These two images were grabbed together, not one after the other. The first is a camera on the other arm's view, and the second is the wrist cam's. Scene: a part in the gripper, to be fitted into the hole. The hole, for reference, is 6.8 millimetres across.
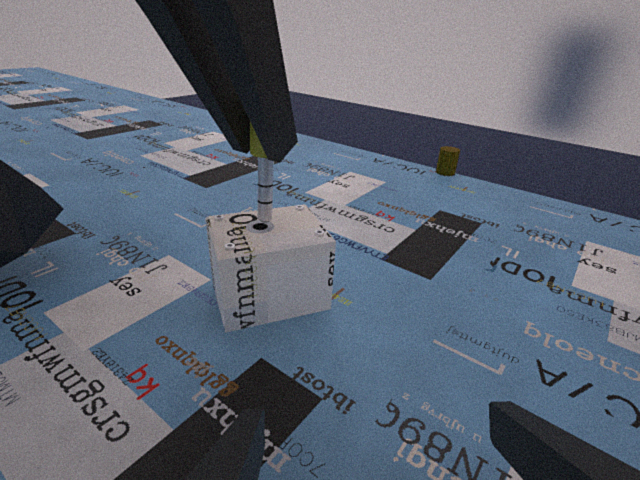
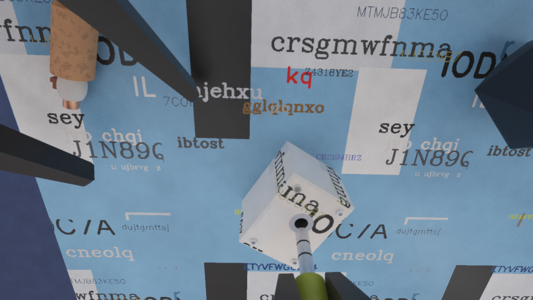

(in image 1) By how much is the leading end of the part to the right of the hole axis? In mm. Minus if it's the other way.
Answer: 2
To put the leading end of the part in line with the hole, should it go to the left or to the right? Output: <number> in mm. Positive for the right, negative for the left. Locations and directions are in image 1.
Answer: -2
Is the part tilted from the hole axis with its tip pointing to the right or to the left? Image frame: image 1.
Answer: left
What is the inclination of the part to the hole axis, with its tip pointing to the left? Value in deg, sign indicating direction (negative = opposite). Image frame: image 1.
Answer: 2
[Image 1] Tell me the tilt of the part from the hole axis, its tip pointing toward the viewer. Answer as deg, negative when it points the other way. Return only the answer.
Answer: 0
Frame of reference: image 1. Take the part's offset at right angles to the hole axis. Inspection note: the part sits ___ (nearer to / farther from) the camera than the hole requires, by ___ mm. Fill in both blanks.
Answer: Farther from, 2 mm
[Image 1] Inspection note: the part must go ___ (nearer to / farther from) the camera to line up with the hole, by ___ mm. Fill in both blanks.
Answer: Nearer to, 2 mm
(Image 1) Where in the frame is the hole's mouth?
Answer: [260, 226]
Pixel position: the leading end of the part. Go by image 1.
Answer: [264, 220]
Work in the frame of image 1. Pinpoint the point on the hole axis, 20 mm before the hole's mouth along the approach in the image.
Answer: [258, 183]
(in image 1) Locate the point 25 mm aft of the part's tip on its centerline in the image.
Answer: [265, 165]
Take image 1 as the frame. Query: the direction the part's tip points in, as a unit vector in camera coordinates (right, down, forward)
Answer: [-0.09, 0.87, 0.49]
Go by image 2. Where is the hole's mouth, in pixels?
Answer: [301, 223]
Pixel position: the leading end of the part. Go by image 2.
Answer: [301, 231]
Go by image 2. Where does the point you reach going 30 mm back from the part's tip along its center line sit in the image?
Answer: [309, 283]
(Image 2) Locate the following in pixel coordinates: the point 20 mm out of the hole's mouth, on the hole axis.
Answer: [307, 253]
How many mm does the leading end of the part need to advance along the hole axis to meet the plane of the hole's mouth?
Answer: 2 mm
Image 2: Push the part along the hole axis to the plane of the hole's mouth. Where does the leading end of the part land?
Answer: [300, 228]
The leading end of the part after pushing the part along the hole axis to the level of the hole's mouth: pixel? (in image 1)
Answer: [264, 224]
